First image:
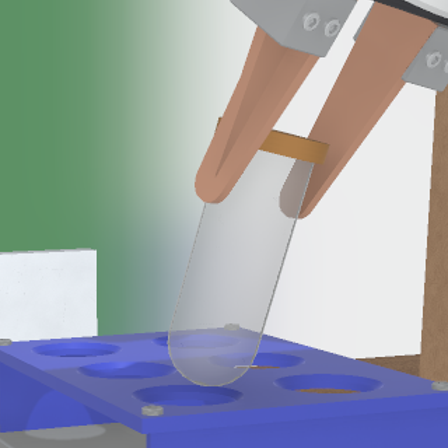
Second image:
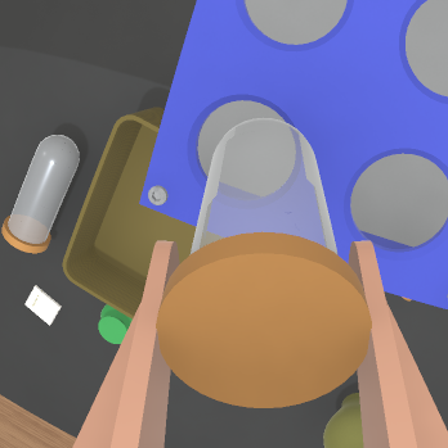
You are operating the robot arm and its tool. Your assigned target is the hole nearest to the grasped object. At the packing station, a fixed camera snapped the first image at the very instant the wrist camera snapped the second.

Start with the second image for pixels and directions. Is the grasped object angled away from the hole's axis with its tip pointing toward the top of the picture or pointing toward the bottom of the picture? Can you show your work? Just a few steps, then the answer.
Tip at (263, 151)
50 mm back along its center line: (264, 243)
If it were straight, that would be at (220, 198)
The difference has a component of 45.6 px toward the bottom of the picture
At about 4.7 px/mm, that's 45.6 / 4.7 = 9.7 mm
Its rear end leans asin(9.7 / 50) = 11° that way, so its tip points toward the top of the picture
=> Up
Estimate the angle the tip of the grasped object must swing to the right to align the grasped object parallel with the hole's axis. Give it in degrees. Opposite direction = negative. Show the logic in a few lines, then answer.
Tip at (263, 151)
50 mm back along its center line: (264, 243)
If it were straight, that would be at (220, 198)
The difference has a component of 41.7 px to the right
At about 4.92 px/mm, that's 41.7 / 4.92 = 8.5 mm
Its rear end leans asin(8.5 / 50) = 10° that way, so its tip points to the left
=> +10
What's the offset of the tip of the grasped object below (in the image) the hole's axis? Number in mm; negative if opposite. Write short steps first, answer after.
Tip at (263, 151), hole at (243, 152)
Gap along the axis ≈ 2.6 mm
Pushed straight in, it lands at (265, 149)
Its miss has a component of 4.1 px toward the top of the picture
Scale that way ≈ 3.32 px/mm
Offset = 4.1 / 3.32 = 1.2 mm
=> -1.2
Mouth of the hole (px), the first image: (187, 394)
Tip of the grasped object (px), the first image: (200, 383)
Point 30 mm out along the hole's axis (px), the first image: (188, 298)
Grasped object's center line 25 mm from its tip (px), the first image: (222, 306)
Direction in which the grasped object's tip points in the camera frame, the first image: [-0.23, 0.92, 0.31]
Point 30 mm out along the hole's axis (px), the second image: (217, 176)
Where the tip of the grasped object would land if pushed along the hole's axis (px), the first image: (200, 391)
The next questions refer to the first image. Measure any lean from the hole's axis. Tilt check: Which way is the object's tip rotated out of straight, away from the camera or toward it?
The tip is rotated 2° away from the camera.
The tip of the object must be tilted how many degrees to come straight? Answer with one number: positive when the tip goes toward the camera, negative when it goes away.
+2°
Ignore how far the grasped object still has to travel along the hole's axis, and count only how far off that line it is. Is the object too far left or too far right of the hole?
right
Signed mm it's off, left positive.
-4.0 mm
